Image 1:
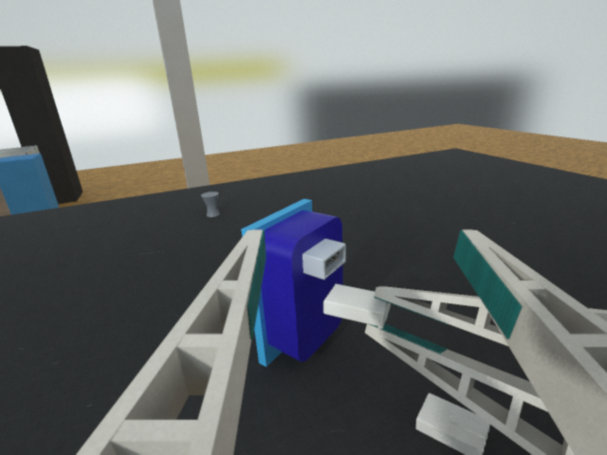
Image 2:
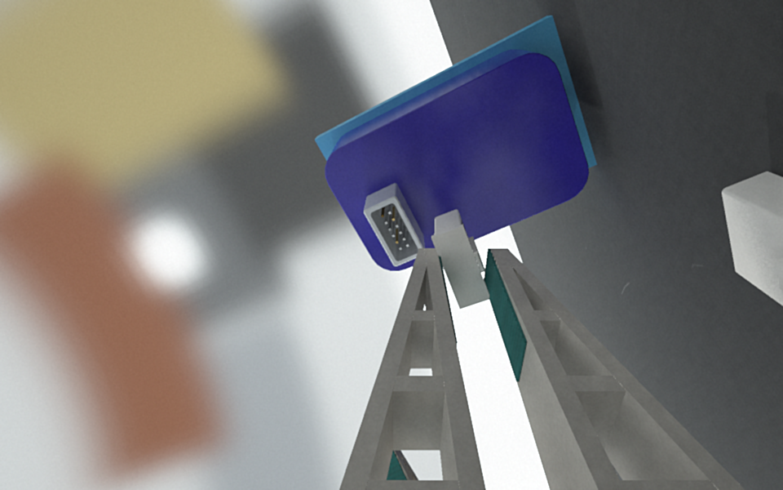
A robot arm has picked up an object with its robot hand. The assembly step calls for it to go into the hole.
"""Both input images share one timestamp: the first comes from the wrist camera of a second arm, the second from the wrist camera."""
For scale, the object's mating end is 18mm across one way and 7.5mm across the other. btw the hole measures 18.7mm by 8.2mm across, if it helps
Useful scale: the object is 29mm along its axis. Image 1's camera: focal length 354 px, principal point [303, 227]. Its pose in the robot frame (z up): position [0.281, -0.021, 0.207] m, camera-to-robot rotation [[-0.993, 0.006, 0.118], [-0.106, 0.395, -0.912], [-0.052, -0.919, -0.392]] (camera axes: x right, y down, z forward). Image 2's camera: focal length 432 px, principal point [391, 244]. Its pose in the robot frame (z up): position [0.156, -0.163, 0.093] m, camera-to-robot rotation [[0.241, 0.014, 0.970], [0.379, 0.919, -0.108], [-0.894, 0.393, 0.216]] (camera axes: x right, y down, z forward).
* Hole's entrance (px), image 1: [335, 261]
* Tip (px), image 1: [329, 298]
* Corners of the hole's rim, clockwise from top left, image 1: [325, 261], [344, 246], [344, 260], [325, 276]
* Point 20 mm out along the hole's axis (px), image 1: [371, 271]
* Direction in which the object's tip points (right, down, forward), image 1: [-0.92, -0.13, 0.37]
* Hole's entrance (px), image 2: [395, 233]
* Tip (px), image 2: [456, 240]
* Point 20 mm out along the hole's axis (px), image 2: [394, 264]
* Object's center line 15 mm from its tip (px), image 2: [458, 253]
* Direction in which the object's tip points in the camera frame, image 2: [0.10, -0.25, 0.96]
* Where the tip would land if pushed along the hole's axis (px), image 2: [455, 237]
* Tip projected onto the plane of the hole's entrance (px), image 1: [326, 296]

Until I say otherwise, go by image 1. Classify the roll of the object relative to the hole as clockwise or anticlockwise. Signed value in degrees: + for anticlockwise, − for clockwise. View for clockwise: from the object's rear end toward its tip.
-3

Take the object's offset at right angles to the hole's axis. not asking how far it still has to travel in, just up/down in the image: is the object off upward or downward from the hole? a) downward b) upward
a

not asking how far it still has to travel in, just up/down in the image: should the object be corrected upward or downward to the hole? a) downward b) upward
b

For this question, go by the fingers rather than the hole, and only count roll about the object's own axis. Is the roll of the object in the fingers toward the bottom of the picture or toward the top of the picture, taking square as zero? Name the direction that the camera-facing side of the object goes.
Down

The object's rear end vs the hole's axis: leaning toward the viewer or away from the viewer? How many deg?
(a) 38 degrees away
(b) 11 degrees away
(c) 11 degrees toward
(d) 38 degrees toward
b

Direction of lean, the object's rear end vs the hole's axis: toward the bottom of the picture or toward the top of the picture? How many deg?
7 degrees up

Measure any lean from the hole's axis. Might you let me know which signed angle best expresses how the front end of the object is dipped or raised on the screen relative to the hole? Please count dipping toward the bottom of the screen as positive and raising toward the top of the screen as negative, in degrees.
+7°

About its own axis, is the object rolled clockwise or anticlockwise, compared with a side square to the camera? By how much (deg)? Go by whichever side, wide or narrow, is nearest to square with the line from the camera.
33 degrees anticlockwise

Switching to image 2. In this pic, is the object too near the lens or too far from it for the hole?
Too far

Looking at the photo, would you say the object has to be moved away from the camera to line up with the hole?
No

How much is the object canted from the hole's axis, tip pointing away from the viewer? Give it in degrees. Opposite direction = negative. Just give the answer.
13

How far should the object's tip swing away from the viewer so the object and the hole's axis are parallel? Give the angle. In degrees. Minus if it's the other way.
-13
